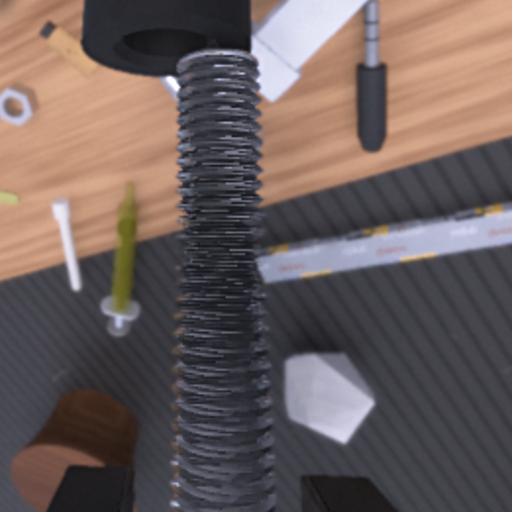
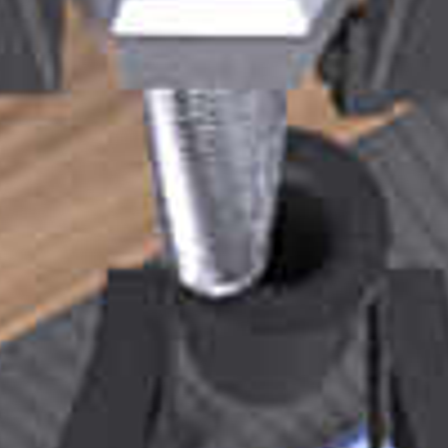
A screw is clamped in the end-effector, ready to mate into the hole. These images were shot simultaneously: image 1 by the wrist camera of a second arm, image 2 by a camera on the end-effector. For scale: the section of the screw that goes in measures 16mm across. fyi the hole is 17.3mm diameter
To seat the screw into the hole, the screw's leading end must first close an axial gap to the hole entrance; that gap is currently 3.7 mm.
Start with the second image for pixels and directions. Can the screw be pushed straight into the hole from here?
Not yet. Move the screw 10 mm to the right and 5 mm away from the viewer. Then slide it straight in.
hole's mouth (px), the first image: [166, 50]
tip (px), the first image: [217, 61]
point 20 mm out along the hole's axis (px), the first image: [164, 148]
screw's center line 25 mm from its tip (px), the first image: [219, 194]
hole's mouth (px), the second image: [280, 229]
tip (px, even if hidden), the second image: [215, 245]
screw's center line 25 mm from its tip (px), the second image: [214, 182]
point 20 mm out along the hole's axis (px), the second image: [287, 179]
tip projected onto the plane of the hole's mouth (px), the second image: [215, 253]
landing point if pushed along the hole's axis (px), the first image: [217, 43]
